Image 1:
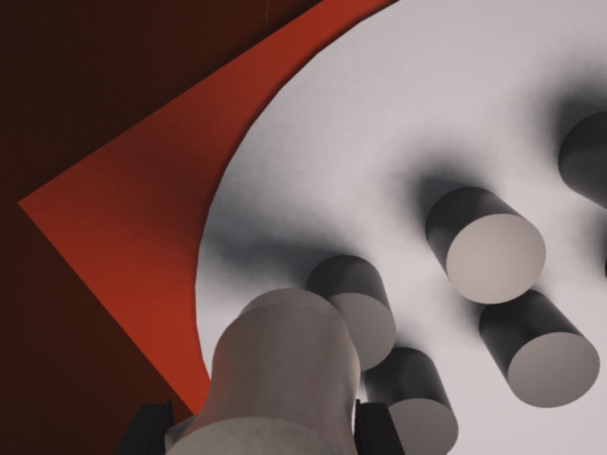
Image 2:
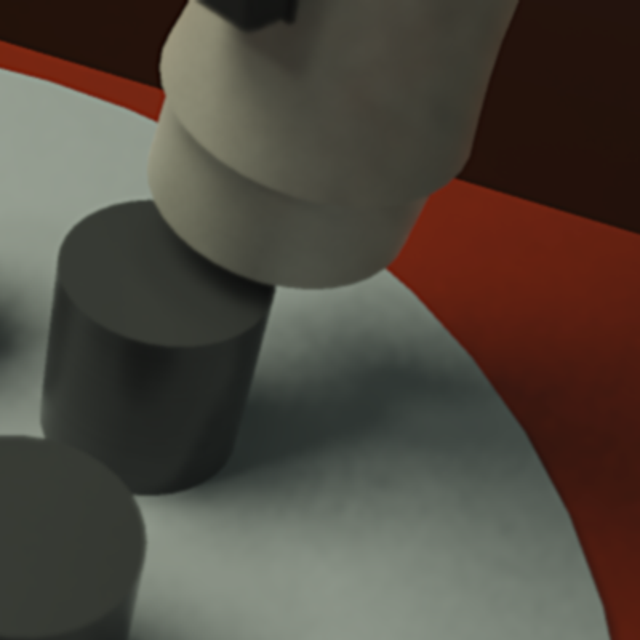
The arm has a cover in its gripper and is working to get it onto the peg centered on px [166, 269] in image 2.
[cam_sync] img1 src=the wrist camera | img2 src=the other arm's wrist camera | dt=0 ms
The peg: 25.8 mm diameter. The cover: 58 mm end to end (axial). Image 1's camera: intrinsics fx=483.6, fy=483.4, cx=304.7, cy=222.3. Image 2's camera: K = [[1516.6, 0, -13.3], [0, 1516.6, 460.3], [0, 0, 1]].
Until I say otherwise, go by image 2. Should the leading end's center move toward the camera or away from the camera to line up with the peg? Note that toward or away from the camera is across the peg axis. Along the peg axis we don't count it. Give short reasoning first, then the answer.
Image 2: leading end at (277, 192), peg at (166, 269)
Image 1: leading end at (290, 343), peg at (349, 334)
Let g be the gap along the axis, d the offset away from image 2's camera, and s the offset to the right in image 2
s ≈ 10.8 mm
In image 2 it looks 11.3 mm out along the axis: 0.76 g + 0.65 d - 0.03 s = 11.3
In image 1 it looks -16.2 mm across the axis (right is positive): -0.83 d - 0.55 s = -16.2
Solving: g = 4.7 mm, d = 12.4 mm
=> toward
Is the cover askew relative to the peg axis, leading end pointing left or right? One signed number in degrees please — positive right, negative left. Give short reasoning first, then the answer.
Leading end at (277, 192)
20 mm back along its center line: (332, 57)
If it were straight, that would be at (313, 47)
The difference has a component of 20.3 px right
At about 9.26 px/mm, that's 20.3 / 9.26 = 2.2 mm
Its tail end leans asin(2.2 / 20) = 6° that way, so its leading end points left
=> -6
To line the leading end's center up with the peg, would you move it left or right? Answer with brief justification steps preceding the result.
Leading end at (277, 192), peg at (166, 269)
Gap along the axis ≈ 4.7 mm
Pushed straight on, it lands at (270, 222)
Its miss has a component of 90.8 px right
Scale that way ≈ 8.42 px/mm
Offset = 90.8 / 8.42 = 10.8 mm
=> left
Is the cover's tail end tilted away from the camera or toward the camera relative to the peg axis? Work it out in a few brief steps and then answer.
If it were straight, the cover would be seen about 53° from end-on
It's seen about 50° from end-on
Its tail end leans 53 - 50 = 3° toward the camera, so its leading end points away from the camera
=> toward
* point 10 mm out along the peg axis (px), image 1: (352, 355)
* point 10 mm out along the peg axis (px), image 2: (179, 202)
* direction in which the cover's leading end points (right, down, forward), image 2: [-0.15, 0.59, 0.79]
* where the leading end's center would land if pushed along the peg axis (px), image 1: (291, 334)
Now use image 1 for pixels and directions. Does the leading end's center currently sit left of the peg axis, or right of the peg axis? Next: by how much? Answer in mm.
left, 16.4 mm
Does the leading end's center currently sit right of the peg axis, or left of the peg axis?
left
